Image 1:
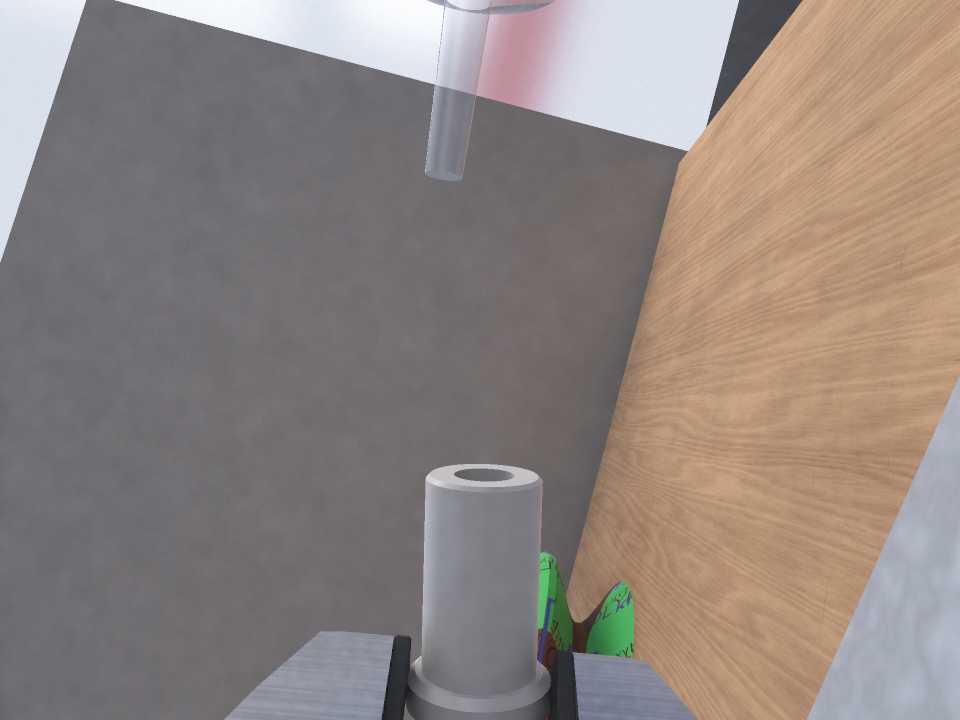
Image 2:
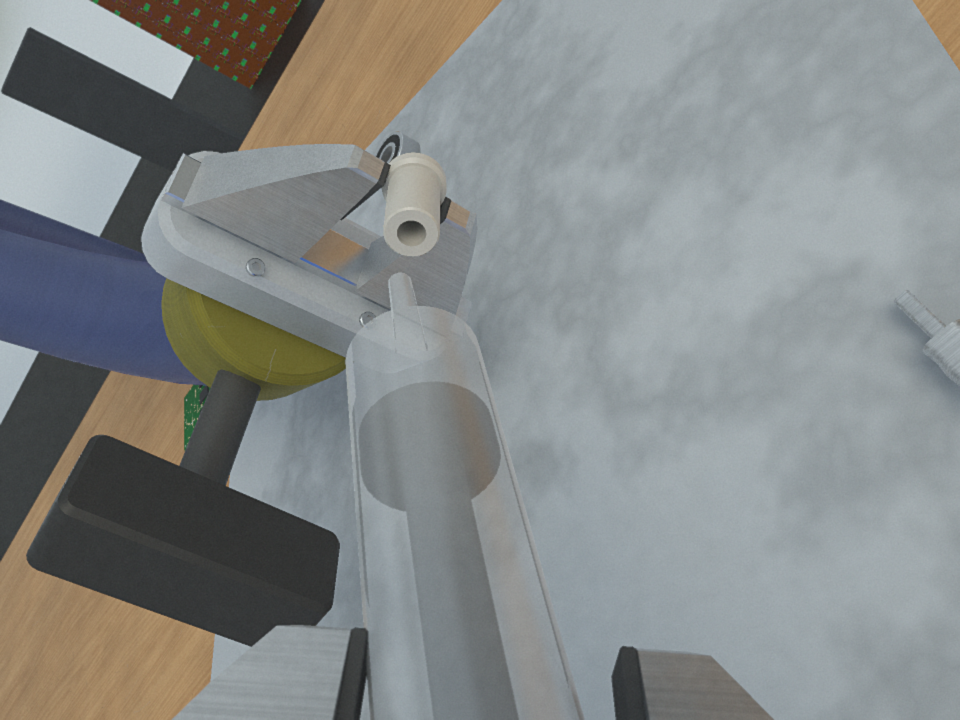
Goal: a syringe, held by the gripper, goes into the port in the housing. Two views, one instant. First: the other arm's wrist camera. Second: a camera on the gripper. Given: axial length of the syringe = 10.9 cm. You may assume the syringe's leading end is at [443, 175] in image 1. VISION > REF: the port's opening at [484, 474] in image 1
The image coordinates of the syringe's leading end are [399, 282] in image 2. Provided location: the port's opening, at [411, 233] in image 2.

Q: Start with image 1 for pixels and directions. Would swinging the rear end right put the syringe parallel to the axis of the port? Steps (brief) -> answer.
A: Tip at [443, 175]
10 mm back along its center line: [456, 81]
If it were straight, that would be at [445, 78]
The difference has a component of 10.8 px right
At about 9.61 px/mm, that's 10.8 / 9.61 = 1.1 mm
Its rear end leans asin(1.1 / 10) = 6° that way, so its tip points left
=> No

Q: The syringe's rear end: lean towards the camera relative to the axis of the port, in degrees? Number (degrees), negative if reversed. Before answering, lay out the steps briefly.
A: Tip at [443, 175]
10 mm back along its center line: [456, 81]
If it were straight, that would be at [445, 78]
The difference has a component of 1.9 px farther from the camera
At about 2.64 px/mm, that's 1.9 / 2.64 = 0.7 mm
Its rear end leans asin(0.7 / 10) = 4° that way, so its tip points closer to the camera
=> -4

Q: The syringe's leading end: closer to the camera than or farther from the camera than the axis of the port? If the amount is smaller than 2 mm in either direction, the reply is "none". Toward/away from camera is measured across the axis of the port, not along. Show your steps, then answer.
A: Image 1: tip at [443, 175], port at [484, 474]
Image 2: tip at [399, 282], port at [411, 233]
Let g be the gap along the axis, d the offset away from image 1's camera, and s the offset to the right in image 1
s ≈ -4.9 mm
In image 1 it looks 30.7 mm out along the axis: 0.98 g + 0.21 d + 0.01 s = 30.7
In image 2 it looks 8.3 mm out along the axis: 0.49 g - 0.76 d + 0.42 s = 8.3
Solving: g = 30.1 mm, d = 5.8 mm
=> Farther
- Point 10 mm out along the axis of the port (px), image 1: [487, 374]
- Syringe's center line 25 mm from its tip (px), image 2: [416, 375]
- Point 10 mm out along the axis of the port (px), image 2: [410, 259]
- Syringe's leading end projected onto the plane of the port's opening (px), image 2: [405, 199]
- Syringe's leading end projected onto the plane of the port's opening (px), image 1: [436, 461]

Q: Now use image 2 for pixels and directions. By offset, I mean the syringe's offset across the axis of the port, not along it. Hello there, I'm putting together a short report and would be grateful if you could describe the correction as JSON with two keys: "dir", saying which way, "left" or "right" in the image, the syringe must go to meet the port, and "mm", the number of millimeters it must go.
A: {"dir": "right", "mm": 1.6}

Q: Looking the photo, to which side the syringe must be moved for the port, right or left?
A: Right
